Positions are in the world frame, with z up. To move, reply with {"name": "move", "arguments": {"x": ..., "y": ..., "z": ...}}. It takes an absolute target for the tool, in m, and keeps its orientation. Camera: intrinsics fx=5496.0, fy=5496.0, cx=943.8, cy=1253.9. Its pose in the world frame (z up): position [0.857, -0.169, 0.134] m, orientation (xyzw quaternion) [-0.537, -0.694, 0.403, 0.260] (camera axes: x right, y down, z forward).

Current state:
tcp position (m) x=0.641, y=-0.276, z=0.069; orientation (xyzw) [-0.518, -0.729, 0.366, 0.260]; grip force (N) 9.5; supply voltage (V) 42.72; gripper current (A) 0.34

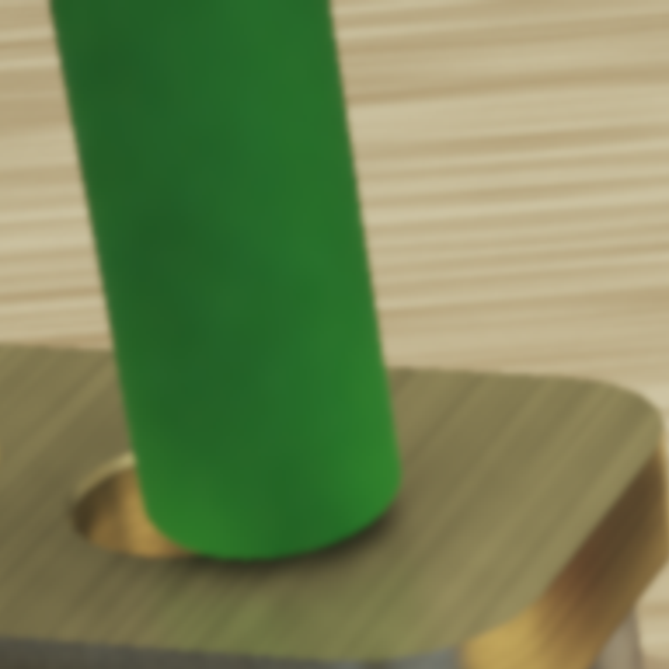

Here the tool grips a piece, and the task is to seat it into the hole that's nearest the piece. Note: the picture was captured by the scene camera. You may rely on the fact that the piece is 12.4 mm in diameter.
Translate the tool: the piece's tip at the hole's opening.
{"name": "move", "arguments": {"x": 0.638, "y": -0.281, "z": 0.067}}
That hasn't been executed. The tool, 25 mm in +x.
{"name": "move", "arguments": {"x": 0.666, "y": -0.276, "z": 0.069}}
